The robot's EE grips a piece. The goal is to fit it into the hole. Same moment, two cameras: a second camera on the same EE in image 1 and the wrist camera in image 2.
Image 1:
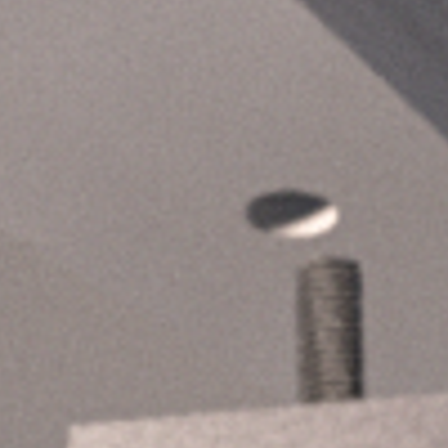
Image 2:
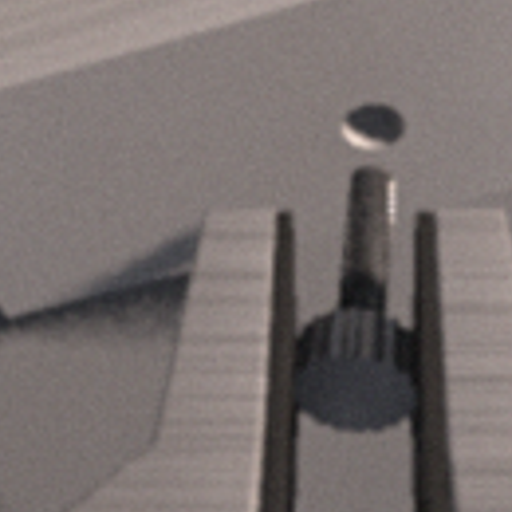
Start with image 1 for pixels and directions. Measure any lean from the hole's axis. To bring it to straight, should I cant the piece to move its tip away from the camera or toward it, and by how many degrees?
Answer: Tip away from the camera, 5°
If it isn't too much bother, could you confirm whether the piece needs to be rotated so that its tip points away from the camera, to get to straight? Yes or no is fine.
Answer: Yes
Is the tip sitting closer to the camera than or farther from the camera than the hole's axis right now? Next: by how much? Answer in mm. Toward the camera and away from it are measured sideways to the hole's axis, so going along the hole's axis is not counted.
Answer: closer, 0.4 mm
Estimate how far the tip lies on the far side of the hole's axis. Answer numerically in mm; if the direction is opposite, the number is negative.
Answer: -0.4
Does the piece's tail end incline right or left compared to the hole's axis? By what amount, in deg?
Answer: right, 1°
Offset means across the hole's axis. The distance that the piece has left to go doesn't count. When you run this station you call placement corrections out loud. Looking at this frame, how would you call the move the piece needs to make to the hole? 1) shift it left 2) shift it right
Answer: 1
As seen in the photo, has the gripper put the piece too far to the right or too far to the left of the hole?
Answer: It has put it too far to the right.
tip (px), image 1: (328, 267)
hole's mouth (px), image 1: (290, 214)
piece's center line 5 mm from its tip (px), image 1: (330, 348)
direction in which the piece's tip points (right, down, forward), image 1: [-0.03, -0.97, 0.24]
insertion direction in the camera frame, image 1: [-0.02, -0.95, 0.32]
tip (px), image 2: (373, 179)
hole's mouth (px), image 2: (374, 126)
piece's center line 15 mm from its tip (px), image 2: (359, 338)
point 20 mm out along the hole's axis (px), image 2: (377, 335)
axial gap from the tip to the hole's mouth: 3.7 mm
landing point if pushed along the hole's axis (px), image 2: (372, 144)
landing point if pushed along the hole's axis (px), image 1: (328, 211)
